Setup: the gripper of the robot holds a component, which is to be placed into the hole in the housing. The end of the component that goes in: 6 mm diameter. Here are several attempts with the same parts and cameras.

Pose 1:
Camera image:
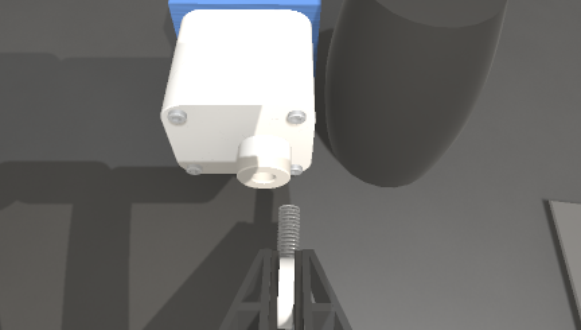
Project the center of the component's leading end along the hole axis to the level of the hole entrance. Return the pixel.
(289, 170)

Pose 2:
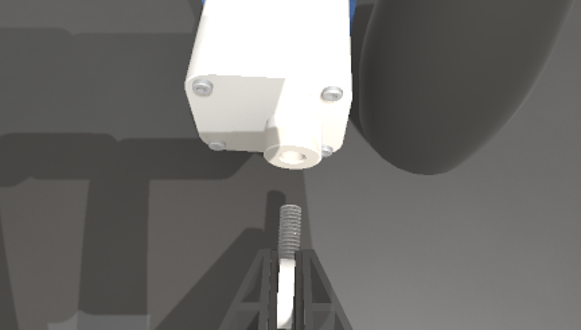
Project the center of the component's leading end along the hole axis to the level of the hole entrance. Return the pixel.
(293, 169)

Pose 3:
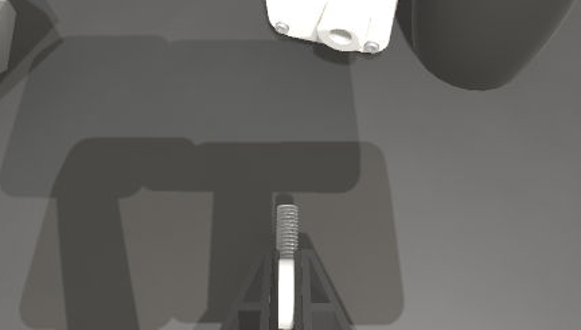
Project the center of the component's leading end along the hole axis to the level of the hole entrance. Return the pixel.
(333, 56)

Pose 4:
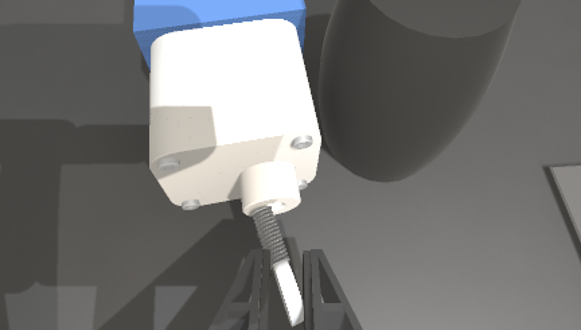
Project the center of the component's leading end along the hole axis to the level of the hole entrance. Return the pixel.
(261, 207)

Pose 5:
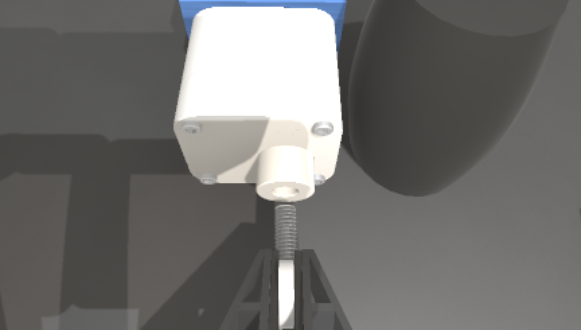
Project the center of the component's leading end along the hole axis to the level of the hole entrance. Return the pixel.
(285, 194)

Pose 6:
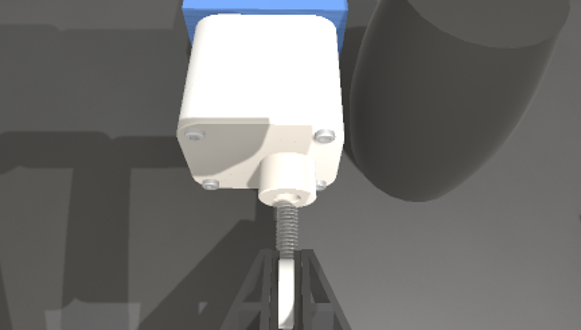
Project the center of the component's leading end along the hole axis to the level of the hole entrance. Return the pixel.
(287, 198)

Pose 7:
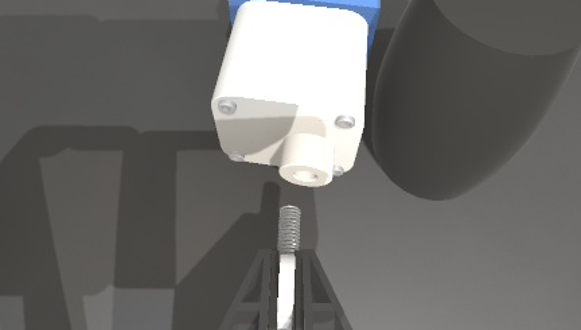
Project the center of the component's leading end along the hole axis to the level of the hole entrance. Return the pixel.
(295, 170)

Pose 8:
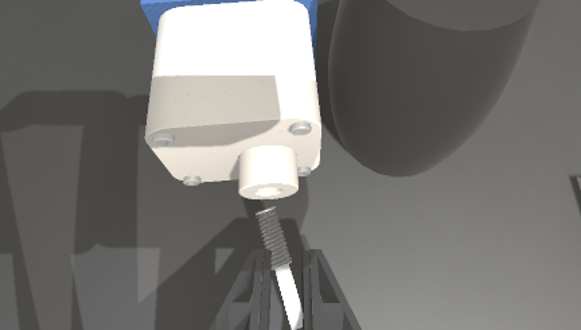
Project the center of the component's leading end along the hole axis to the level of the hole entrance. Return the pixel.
(264, 192)
